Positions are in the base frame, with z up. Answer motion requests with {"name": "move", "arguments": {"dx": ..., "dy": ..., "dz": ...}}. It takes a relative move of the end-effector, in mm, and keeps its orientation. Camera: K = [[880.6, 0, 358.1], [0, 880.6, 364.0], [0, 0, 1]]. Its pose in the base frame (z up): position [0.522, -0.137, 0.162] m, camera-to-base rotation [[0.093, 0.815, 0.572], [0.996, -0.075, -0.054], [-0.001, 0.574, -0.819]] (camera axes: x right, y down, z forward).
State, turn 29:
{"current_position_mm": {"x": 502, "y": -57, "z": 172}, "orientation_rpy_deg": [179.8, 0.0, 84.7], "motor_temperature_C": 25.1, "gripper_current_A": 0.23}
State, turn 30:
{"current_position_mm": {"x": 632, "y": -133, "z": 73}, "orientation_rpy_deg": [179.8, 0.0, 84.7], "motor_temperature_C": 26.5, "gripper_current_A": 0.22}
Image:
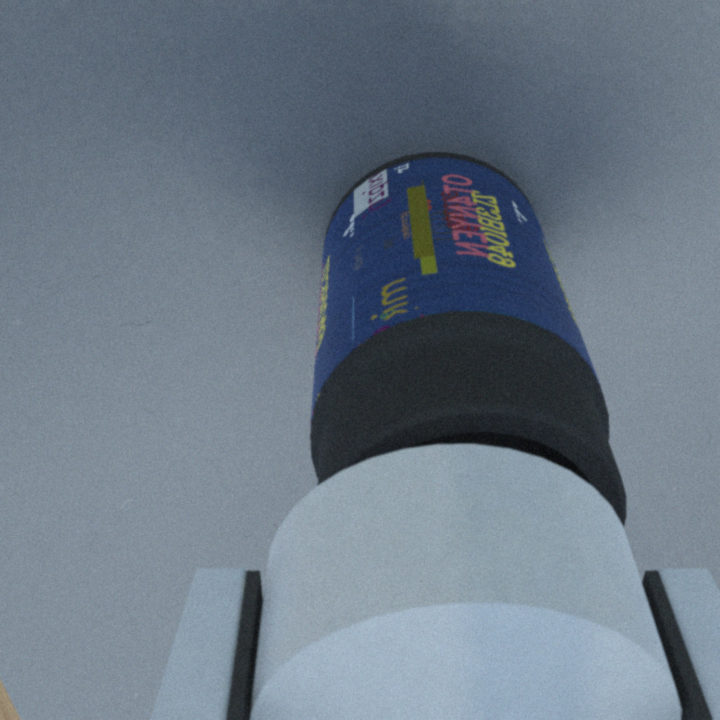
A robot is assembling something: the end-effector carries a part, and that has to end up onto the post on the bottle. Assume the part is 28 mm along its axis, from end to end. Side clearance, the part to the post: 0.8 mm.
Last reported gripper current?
0.22 A
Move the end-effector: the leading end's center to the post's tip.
{"name": "move", "arguments": {"dx": -2, "dy": 5, "dz": -8}}
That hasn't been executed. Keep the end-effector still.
{"name": "move", "arguments": {"dx": 0, "dy": 0, "dz": 0}}
